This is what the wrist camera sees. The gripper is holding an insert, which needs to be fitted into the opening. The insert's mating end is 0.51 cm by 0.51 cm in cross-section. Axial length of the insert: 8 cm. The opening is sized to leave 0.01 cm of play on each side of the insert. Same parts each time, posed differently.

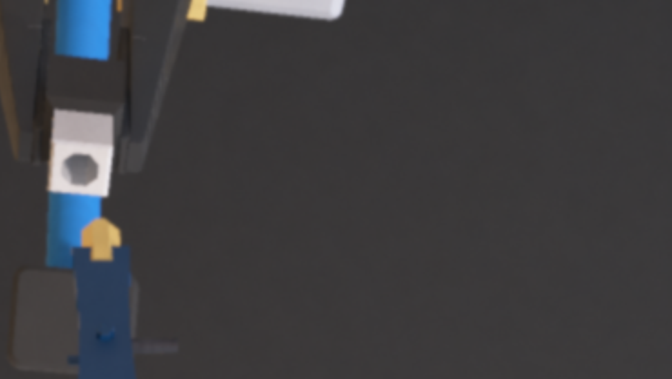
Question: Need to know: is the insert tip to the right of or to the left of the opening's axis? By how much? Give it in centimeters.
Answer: right, 0.30 cm
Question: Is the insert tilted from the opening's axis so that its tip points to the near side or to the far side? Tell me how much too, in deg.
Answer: 0 degrees
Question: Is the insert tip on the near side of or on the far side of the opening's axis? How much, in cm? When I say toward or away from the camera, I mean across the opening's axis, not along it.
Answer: far side, 0.12 cm
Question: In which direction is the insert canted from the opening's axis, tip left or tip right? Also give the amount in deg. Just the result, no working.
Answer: left, 2 degrees
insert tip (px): [99, 227]
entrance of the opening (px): [79, 169]
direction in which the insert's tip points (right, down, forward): [-0.06, -0.67, 0.74]

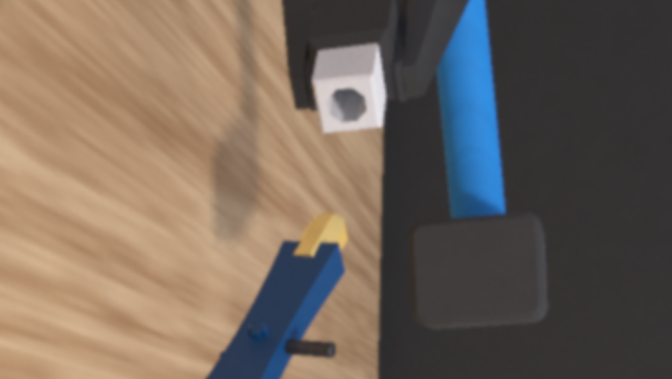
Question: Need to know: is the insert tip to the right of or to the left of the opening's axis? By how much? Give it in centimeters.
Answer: right, 0.09 cm
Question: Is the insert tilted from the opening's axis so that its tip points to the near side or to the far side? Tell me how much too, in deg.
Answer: near side, 3 degrees
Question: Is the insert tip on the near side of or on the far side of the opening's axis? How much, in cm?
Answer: far side, 0.53 cm
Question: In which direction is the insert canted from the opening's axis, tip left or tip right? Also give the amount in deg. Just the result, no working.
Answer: right, 13 degrees
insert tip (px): [333, 221]
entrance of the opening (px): [346, 105]
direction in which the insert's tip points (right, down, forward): [0.40, -0.67, 0.63]

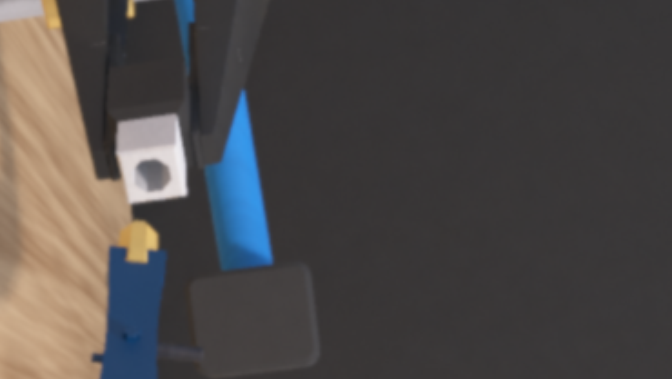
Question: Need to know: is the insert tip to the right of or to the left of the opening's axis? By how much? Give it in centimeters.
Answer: left, 0.16 cm
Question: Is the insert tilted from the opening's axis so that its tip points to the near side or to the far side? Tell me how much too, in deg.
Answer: 0 degrees
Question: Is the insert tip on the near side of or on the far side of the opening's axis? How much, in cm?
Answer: far side, 0.25 cm
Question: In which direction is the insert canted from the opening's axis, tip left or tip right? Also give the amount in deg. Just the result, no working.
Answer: right, 2 degrees
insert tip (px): [138, 229]
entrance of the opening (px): [151, 175]
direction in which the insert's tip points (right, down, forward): [0.02, -0.67, 0.74]

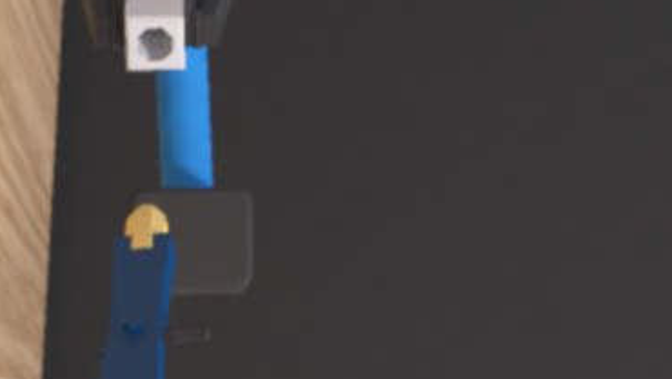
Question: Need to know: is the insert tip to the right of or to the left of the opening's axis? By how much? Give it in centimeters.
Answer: left, 0.04 cm
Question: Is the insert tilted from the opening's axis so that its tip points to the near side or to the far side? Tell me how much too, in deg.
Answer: near side, 1 degree
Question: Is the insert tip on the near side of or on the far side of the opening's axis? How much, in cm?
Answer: far side, 0.96 cm
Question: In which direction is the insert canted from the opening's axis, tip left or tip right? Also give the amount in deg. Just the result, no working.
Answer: right, 2 degrees
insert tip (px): [148, 213]
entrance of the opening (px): [154, 44]
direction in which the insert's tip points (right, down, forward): [0.04, -0.70, 0.71]

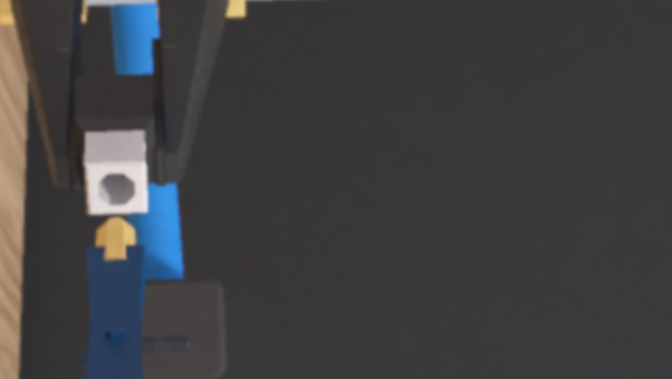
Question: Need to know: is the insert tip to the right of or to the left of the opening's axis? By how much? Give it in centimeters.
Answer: 0.00 cm
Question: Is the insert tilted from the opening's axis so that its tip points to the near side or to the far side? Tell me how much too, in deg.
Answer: 0 degrees
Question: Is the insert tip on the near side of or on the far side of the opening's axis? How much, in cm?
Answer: 0.00 cm
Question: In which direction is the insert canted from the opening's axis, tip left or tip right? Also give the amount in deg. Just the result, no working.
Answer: 0 degrees
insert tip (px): [116, 226]
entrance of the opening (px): [116, 189]
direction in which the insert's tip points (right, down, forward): [-0.03, -0.67, 0.74]
